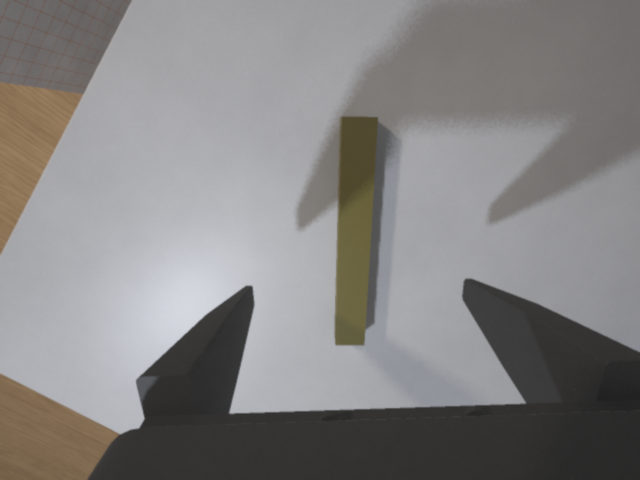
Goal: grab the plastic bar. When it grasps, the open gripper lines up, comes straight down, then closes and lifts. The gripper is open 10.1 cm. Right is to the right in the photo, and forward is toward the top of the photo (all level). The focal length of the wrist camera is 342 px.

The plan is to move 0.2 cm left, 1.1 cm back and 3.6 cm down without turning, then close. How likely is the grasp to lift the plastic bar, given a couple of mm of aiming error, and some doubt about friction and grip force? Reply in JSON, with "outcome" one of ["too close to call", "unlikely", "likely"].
{"outcome": "likely"}

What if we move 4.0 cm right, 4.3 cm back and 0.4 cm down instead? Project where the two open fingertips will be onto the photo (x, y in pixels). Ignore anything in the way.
(334, 363) and (523, 357)

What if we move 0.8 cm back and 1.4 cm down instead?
(259, 296) and (449, 290)

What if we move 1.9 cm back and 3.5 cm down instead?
(265, 295) and (434, 290)

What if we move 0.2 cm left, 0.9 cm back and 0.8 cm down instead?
(252, 303) and (449, 296)

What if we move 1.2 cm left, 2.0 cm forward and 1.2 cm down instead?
(230, 247) and (433, 240)

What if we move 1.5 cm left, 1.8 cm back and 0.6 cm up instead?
(222, 333) and (432, 327)
